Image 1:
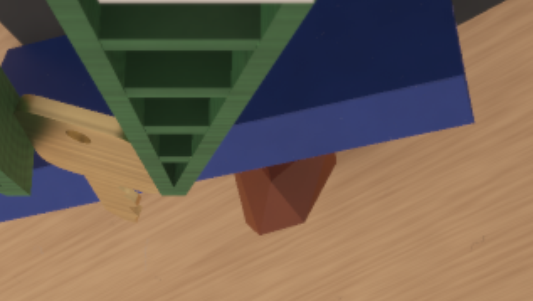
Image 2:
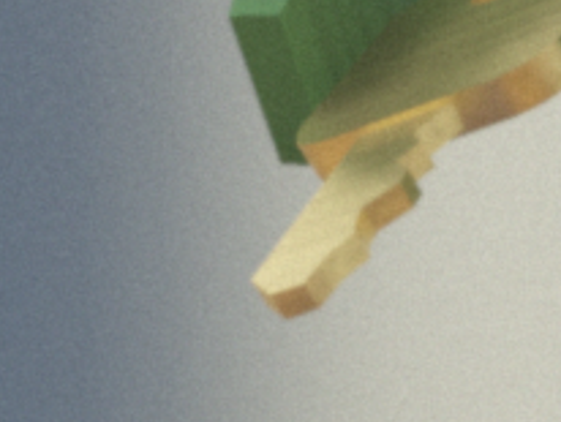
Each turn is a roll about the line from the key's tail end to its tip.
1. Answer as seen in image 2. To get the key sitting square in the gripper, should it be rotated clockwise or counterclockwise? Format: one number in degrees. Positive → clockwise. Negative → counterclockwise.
+18
